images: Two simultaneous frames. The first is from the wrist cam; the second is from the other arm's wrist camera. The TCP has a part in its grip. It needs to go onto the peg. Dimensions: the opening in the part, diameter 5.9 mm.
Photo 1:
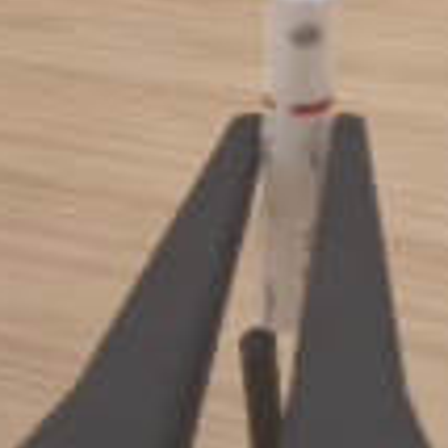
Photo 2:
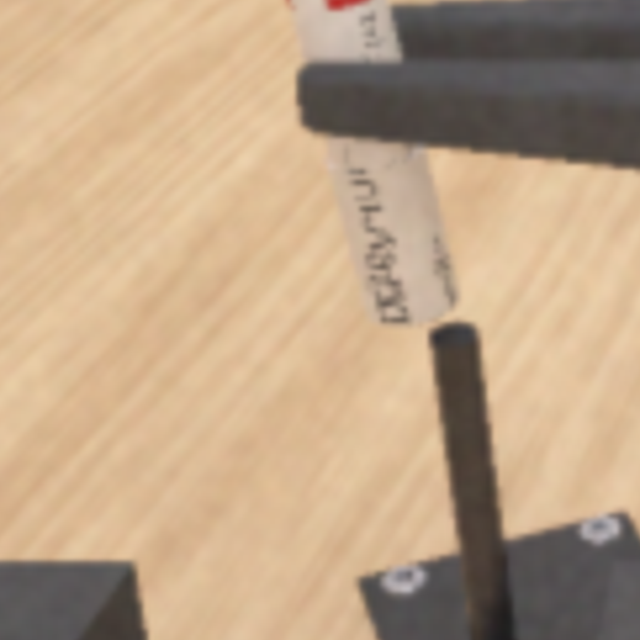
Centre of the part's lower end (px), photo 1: [289, 311]
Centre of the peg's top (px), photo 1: [257, 340]
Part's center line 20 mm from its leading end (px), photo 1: [294, 192]
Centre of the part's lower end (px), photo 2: [414, 307]
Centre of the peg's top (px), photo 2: [453, 334]
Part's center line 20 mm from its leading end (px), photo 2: [371, 134]
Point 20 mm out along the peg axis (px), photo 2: [431, 165]
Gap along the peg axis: 1.2 mm
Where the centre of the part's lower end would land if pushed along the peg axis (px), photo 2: [415, 316]
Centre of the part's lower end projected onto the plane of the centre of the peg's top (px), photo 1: [290, 318]

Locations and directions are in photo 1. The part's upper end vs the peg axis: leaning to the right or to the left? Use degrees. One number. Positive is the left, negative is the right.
-6.1

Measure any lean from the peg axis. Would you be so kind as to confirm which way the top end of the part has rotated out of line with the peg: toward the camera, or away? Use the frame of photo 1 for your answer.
Away

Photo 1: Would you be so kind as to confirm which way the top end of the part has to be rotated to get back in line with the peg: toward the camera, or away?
Toward

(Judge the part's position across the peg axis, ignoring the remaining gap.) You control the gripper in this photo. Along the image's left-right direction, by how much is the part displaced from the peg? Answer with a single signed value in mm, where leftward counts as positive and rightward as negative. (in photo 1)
-5.0 mm

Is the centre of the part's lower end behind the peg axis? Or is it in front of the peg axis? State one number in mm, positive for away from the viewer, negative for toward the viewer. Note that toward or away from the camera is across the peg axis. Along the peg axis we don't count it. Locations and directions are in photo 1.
3.3

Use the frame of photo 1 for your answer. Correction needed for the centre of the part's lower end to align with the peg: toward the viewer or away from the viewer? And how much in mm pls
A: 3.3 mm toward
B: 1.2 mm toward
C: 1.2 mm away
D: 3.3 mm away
A

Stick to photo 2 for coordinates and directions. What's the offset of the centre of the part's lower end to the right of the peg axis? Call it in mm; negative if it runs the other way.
-3.8

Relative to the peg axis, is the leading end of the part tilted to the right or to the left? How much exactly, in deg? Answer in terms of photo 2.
5.3° right

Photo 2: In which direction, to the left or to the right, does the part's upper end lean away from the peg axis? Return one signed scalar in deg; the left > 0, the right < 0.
5.3
